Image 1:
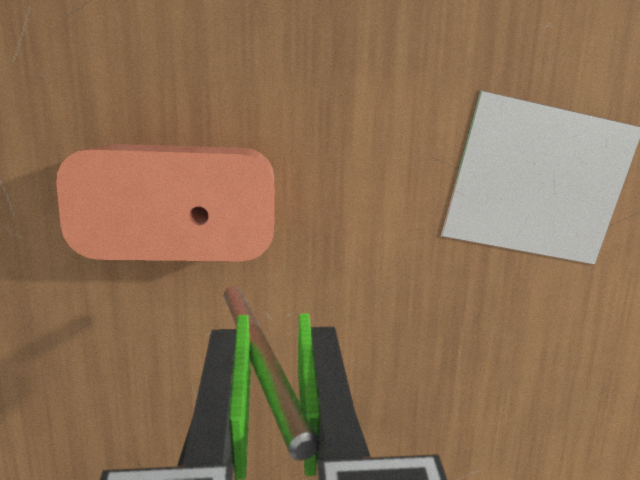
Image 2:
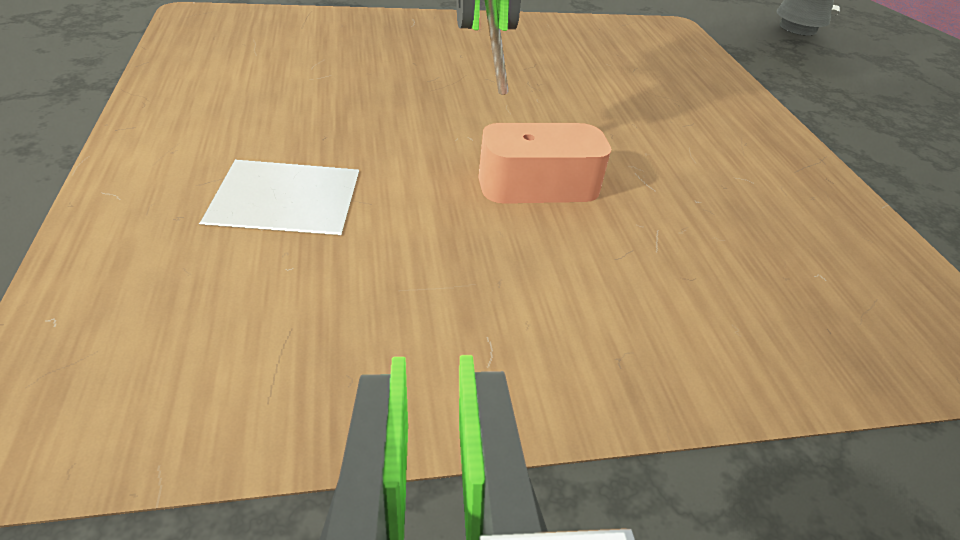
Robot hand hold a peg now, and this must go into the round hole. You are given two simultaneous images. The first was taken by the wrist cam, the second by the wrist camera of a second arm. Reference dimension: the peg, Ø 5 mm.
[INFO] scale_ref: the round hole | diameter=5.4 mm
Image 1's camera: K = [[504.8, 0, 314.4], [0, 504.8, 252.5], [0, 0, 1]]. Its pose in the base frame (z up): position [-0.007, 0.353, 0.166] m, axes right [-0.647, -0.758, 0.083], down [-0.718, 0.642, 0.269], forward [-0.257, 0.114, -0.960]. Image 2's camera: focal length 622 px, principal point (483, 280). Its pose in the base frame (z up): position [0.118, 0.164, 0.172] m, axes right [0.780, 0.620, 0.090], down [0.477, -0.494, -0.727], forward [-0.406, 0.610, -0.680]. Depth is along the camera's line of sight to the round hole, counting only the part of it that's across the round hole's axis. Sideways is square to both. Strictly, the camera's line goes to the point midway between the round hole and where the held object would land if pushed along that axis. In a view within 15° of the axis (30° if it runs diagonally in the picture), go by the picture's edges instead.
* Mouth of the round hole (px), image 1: (198, 215)
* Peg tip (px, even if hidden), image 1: (232, 293)
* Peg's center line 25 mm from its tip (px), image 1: (251, 334)
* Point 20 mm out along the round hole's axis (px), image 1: (187, 232)
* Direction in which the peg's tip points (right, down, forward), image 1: [-0.32, -0.30, 0.90]
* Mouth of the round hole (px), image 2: (528, 137)
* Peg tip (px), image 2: (503, 93)
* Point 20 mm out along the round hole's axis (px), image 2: (535, 97)
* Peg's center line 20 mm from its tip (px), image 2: (497, 52)
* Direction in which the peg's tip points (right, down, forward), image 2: [0.15, 0.72, 0.68]
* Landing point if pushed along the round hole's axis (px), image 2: (500, 117)
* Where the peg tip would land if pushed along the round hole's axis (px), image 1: (235, 278)
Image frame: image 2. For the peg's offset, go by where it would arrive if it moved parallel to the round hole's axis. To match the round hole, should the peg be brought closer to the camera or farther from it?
Closer
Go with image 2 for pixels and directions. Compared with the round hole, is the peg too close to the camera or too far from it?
Too far
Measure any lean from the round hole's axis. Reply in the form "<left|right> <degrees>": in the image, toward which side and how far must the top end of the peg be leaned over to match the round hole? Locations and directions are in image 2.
right 14
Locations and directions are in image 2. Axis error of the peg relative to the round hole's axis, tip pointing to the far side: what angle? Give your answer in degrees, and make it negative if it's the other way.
+2
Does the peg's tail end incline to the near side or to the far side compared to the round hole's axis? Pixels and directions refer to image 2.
Near side
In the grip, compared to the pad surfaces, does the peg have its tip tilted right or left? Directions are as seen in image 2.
Right
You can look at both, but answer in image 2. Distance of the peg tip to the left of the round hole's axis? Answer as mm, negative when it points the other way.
+15
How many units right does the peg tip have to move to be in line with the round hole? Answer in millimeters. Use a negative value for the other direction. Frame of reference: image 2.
+15
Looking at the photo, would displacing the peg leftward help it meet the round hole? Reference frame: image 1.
Yes
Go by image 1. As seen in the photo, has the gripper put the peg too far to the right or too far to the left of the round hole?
It has put it too far to the right.
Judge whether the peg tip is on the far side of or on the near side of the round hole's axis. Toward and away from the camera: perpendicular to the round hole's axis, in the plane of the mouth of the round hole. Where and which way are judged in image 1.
Far side
